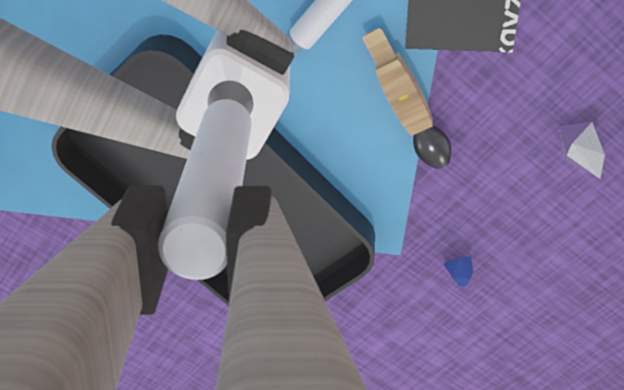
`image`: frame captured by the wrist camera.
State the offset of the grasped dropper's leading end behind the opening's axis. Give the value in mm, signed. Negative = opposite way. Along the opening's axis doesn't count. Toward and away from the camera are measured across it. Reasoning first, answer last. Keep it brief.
Tip at [233, 99], opening at [230, 102]
Gap along the axis ≈ 1.7 mm
Pushed straight in, it lands at [233, 98]
Its miss has a component of 5.5 px toward the viewer
Scale that way ≈ 3.22 px/mm
Offset = 5.5 / 3.22 = 1.7 mm
=> -1.7
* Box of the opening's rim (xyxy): [207, 80, 253, 124]
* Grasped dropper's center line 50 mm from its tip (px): [216, 162]
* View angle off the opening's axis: 18°
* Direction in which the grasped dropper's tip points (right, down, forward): [-0.03, -0.45, 0.89]
